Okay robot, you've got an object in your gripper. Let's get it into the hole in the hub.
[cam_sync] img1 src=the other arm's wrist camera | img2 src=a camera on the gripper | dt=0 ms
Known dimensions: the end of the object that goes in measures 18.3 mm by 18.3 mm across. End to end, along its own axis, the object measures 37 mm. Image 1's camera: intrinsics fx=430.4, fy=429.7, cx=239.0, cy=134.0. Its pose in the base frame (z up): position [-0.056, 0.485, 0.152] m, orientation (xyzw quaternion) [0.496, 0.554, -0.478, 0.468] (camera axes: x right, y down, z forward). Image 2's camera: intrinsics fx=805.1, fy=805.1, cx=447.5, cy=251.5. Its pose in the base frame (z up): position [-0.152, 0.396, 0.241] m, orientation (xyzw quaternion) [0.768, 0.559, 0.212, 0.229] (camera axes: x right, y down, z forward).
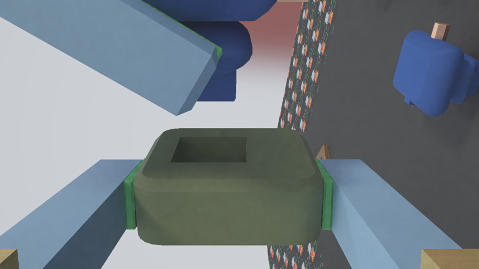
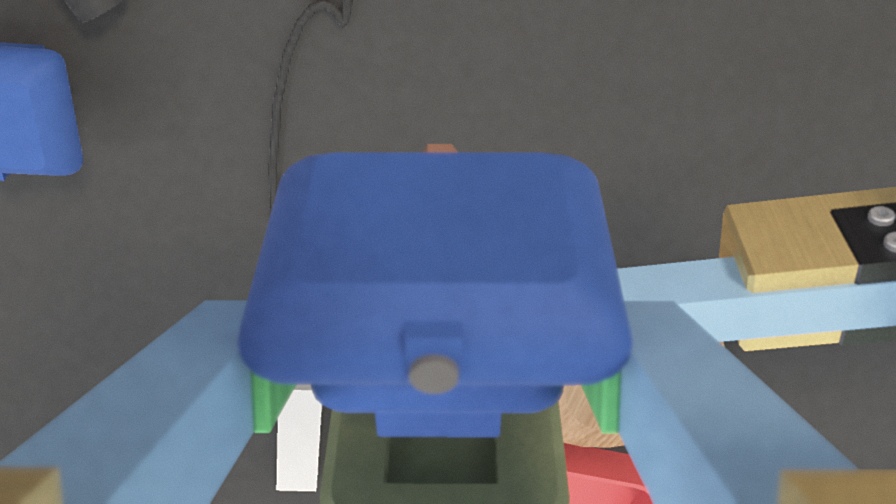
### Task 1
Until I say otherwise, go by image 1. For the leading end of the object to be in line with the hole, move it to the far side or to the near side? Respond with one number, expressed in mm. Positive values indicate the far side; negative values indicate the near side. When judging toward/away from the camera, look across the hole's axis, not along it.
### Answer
0

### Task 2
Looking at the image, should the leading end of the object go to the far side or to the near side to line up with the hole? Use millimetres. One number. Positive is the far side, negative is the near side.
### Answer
0

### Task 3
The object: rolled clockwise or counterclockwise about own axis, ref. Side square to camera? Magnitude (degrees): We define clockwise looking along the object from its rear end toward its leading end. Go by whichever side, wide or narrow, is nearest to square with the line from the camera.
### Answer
clockwise, 5.3 degrees

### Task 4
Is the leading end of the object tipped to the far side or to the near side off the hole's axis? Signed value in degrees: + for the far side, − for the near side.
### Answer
0.0

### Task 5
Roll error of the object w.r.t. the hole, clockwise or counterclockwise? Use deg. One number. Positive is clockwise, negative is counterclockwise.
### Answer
0.0

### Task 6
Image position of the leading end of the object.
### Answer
(200, 93)

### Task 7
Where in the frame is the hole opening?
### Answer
(211, 148)

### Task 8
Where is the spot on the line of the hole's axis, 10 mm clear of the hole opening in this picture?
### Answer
(210, 113)

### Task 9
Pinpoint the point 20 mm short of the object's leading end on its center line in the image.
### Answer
(198, 12)

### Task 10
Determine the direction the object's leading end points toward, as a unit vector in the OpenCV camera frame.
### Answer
[0.00, 0.95, 0.32]

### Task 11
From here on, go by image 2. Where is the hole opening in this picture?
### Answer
(441, 435)

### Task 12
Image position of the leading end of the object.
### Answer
(439, 391)

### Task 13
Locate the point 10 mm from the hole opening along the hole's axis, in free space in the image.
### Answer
(441, 399)

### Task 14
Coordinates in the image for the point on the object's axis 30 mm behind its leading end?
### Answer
(436, 249)

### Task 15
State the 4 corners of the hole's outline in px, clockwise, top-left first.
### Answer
(390, 391), (494, 392), (498, 484), (383, 483)

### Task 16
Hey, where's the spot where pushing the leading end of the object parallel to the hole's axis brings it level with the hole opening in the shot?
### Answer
(440, 447)

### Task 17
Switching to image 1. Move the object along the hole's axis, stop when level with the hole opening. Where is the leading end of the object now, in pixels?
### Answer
(202, 148)
